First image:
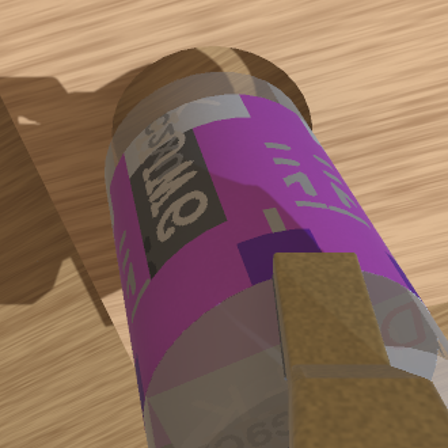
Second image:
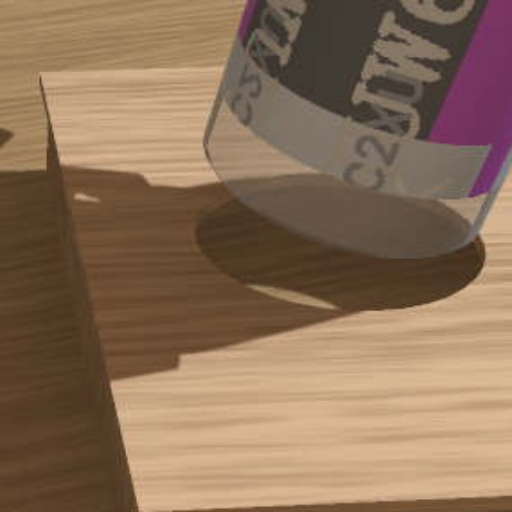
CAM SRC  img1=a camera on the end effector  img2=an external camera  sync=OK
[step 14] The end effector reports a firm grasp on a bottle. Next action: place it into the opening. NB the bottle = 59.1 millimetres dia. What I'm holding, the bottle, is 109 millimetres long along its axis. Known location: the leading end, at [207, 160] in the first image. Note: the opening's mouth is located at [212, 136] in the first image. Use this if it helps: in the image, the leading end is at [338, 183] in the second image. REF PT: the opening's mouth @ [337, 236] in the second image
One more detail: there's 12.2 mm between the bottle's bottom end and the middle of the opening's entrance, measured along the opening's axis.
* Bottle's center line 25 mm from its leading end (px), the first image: [228, 215]
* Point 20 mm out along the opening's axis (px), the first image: [213, 175]
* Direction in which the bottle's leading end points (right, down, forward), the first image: [-0.21, -0.41, 0.89]
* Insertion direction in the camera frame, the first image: [0.00, -0.42, 0.91]
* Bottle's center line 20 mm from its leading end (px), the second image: [374, 95]
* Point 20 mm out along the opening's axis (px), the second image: [351, 148]
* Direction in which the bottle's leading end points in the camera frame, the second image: [-0.20, 0.75, 0.63]
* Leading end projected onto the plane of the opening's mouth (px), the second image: [330, 236]
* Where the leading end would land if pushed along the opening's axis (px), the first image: [207, 136]

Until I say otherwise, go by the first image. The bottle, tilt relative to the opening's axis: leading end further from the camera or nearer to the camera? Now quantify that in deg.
0°

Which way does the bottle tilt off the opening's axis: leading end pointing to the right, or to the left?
Left

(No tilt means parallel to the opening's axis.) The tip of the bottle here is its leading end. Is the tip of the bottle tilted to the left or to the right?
The tip is tilted to the left.

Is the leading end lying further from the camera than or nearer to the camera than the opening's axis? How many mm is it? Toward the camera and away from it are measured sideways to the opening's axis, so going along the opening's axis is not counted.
0.2 mm further
